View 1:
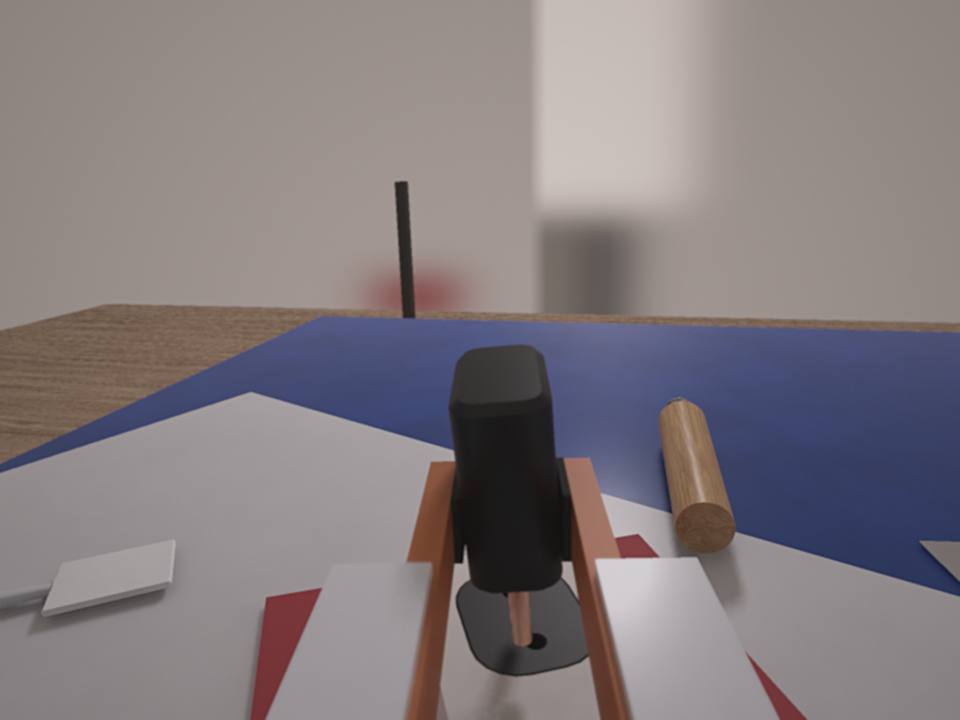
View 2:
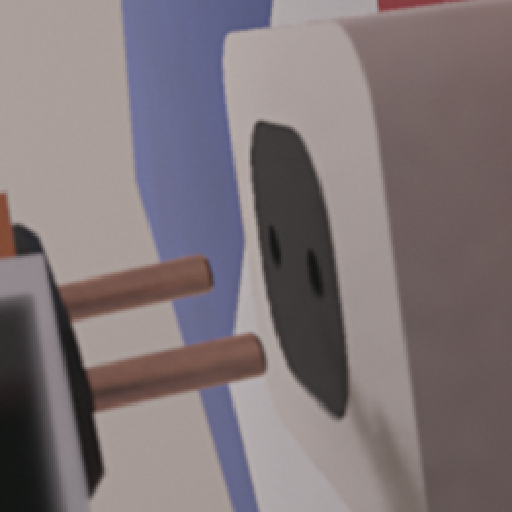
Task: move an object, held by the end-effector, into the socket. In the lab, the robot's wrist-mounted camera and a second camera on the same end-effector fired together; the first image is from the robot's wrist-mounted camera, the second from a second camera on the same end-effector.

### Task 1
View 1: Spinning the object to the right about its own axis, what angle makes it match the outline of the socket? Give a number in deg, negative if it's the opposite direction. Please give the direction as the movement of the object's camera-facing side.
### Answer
16
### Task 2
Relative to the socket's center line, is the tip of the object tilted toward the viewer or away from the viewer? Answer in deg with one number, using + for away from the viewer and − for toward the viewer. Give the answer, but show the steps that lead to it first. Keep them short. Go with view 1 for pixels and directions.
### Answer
If it were straight, the object would be seen about 52° from end-on
It's seen about 48° from end-on
Its rear end leans 52 - 48 = 4° toward the viewer, so its tip points away from the viewer
Final answer: 4
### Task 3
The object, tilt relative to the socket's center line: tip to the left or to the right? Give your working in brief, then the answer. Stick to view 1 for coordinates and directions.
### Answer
Tip at (521, 608)
50 mm back along its center line: (503, 414)
If it were straight, that would be at (519, 406)
The difference has a component of 16.0 px to the left
At about 4.82 px/mm, that's 16.0 / 4.82 = 3.3 mm
Its rear end leans asin(3.3 / 50) = 4° that way, so its tip points to the right
Final answer: right
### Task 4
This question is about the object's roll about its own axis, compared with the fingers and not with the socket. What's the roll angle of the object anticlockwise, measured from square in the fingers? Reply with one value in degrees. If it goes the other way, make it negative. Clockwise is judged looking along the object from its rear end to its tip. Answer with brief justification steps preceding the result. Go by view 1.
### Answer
Across its tip, its midline runs from (512, 609) to (530, 607)
Square in the fingers, that would run from (512, 609) to (530, 607)
So it's rolled about 0°
Final answer: 0
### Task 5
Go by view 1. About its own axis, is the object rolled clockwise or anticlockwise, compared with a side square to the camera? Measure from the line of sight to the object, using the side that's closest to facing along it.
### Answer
clockwise
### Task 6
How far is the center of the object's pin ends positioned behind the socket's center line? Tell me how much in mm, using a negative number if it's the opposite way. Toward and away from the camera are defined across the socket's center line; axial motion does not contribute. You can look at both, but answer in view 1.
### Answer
-8.4
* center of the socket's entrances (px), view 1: (523, 614)
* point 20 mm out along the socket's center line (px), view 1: (522, 544)
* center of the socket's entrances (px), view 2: (293, 260)
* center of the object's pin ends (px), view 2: (233, 309)
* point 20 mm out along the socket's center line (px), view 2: (113, 282)
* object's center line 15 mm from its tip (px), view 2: (94, 340)
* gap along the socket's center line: 8.4 mm
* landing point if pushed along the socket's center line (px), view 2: (314, 299)
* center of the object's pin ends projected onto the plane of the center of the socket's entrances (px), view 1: (521, 638)
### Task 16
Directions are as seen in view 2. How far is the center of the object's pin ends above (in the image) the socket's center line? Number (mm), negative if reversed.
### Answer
-4.4
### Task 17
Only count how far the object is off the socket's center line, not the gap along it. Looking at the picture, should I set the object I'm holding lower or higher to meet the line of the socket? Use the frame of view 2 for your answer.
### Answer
higher
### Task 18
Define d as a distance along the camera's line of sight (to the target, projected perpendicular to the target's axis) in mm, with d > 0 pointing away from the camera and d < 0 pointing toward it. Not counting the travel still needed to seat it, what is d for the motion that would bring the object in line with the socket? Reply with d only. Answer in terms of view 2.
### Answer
7.1
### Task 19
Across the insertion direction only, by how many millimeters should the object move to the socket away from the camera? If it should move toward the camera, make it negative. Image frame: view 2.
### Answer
+7.1 mm
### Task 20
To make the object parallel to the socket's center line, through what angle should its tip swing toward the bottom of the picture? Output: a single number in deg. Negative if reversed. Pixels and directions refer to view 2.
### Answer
5
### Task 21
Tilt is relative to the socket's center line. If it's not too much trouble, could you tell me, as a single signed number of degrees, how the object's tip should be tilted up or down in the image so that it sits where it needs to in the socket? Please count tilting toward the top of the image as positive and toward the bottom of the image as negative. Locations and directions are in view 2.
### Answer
-5°
